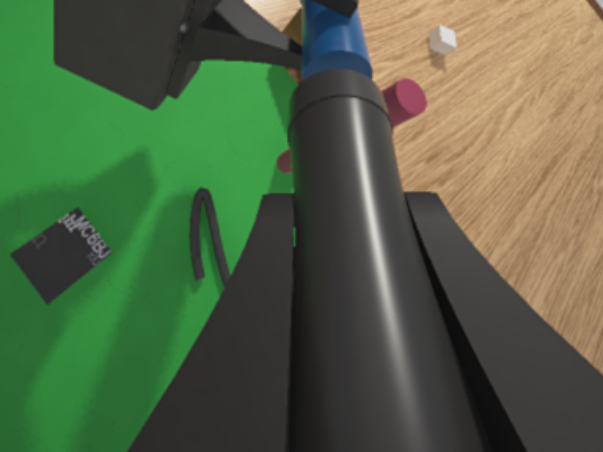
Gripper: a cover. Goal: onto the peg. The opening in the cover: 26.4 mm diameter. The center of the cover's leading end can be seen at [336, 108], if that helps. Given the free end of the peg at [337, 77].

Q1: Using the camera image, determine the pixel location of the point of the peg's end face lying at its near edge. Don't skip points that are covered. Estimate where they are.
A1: [334, 50]
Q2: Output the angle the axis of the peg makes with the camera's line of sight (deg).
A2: 43 deg
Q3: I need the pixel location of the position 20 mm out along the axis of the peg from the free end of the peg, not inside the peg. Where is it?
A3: [343, 122]
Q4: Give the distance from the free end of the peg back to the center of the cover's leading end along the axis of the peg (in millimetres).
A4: 18 mm
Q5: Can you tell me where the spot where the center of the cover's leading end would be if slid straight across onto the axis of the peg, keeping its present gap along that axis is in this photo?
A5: [342, 118]
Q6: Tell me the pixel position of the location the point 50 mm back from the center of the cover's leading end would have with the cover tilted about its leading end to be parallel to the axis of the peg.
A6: [356, 301]
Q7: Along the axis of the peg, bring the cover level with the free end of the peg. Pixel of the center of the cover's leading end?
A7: [331, 68]
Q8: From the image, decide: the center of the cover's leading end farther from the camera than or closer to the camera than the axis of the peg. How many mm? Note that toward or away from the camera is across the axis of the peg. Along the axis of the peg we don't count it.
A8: closer, 5 mm
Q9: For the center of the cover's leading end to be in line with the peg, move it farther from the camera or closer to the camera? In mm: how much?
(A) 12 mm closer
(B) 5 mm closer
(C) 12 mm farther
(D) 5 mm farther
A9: D
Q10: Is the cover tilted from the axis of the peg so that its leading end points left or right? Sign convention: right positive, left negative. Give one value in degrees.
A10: -1
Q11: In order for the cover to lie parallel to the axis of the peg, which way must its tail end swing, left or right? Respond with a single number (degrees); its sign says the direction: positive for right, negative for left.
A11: -1
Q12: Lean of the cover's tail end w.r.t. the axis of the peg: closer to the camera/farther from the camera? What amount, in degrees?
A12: closer, 9 deg
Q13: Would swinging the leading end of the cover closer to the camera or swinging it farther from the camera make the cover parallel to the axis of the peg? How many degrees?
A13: closer, 9 deg
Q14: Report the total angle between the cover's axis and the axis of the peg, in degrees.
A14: 9 deg
